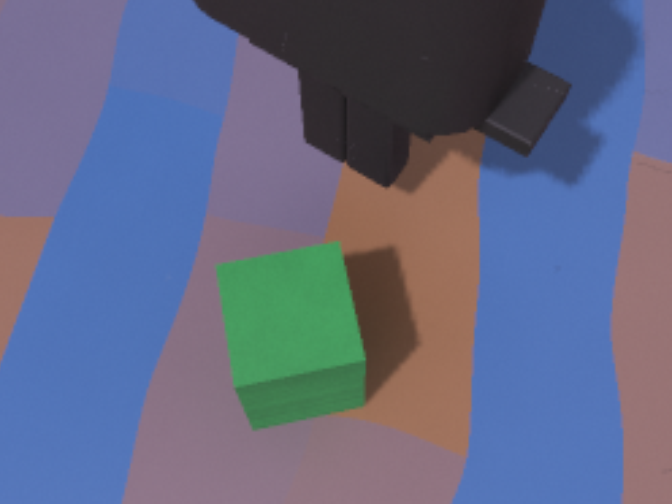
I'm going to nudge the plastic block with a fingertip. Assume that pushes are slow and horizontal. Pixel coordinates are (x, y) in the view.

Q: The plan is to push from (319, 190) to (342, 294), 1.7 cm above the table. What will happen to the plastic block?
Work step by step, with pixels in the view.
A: In the view, it goes mostly down.
The center of mass is at (294, 340). Projected to the push's height, it's at (295, 344).
The push's line passes right of the center of mass.
Pushing down, right of the center of mass, turns it clockwise.
Answer: It slides, and turns clockwise by about 25° (seen from above).
